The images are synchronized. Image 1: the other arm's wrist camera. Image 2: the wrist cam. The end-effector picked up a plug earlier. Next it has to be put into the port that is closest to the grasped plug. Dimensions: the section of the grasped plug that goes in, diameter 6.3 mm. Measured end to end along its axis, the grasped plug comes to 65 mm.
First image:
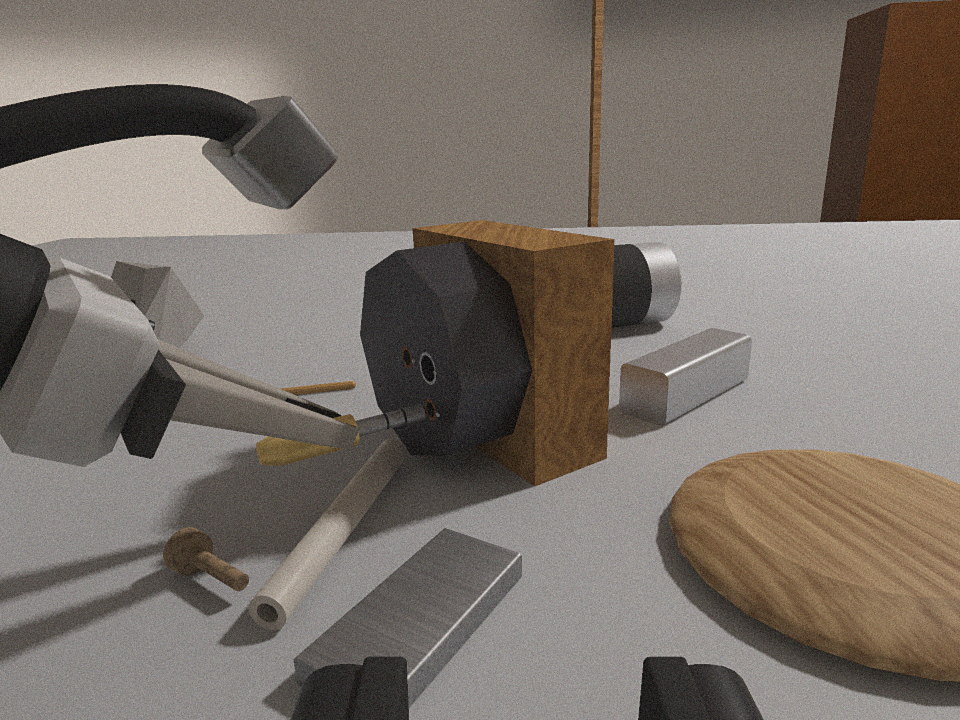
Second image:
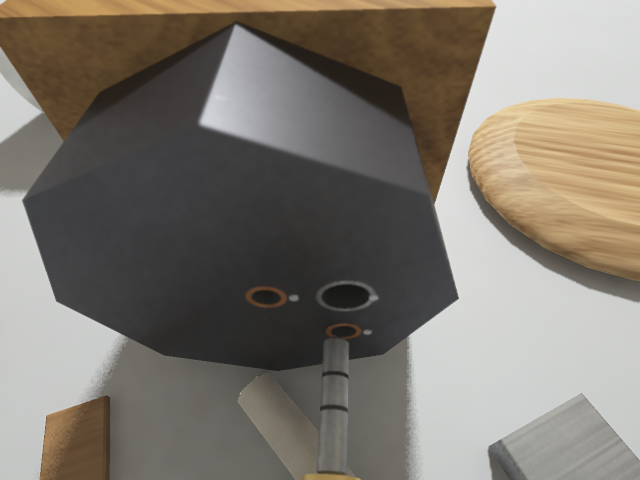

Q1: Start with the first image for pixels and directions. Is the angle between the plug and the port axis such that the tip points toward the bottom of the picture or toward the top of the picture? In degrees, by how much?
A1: Down, 1°
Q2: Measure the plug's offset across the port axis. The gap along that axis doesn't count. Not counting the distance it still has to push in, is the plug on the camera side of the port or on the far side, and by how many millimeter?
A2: On the far side, 2 mm.
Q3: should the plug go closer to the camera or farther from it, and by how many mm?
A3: closer to the camera, 2 mm
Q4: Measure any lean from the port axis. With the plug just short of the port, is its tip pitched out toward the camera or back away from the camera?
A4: Out toward the camera
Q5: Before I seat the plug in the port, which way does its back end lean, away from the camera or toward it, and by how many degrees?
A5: Away from the camera, by 3 degrees.
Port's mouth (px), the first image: (430, 409)
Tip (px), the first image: (424, 411)
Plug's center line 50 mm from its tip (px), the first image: (301, 443)
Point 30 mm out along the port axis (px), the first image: (361, 429)
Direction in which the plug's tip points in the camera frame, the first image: [0.86, -0.19, 0.47]
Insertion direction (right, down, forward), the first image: [0.83, -0.20, 0.52]
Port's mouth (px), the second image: (343, 331)
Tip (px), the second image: (336, 339)
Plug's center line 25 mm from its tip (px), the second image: (332, 450)
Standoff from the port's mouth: 2 mm
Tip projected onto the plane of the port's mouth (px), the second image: (336, 333)
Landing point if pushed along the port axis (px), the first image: (428, 410)
